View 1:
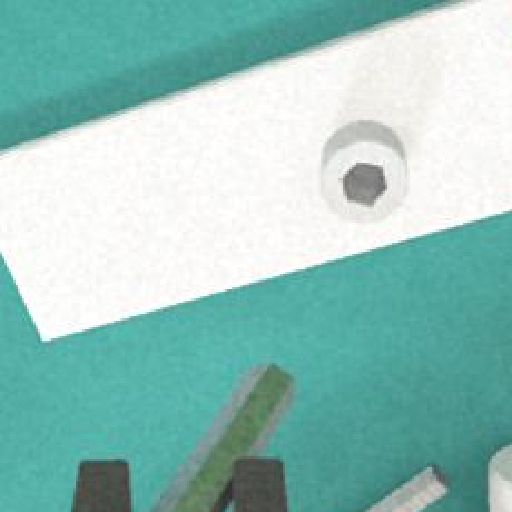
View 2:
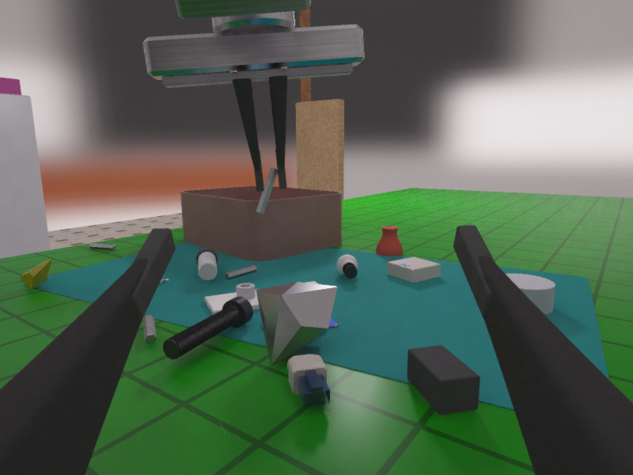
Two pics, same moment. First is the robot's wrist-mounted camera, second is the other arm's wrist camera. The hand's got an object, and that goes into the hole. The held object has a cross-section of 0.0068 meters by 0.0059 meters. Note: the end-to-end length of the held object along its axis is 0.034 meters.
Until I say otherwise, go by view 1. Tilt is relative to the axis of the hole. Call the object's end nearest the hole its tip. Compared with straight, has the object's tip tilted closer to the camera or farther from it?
Closer to the camera.
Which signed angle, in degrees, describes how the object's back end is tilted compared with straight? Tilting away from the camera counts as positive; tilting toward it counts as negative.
+6.8°
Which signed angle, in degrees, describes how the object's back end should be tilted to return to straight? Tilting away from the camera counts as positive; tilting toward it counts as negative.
-6.8°
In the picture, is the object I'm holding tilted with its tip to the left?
No
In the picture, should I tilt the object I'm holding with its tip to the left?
Yes
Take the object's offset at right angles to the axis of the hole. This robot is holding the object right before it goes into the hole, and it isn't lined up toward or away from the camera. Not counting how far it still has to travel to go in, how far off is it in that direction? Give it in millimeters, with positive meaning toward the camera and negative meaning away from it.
-3.1 mm
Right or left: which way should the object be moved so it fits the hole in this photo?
right
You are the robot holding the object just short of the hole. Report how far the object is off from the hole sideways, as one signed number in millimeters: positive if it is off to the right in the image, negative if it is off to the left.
-12.5 mm
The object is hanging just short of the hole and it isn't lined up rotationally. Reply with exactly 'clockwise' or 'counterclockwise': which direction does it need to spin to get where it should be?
counterclockwise
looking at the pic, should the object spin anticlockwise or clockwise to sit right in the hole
anticlockwise
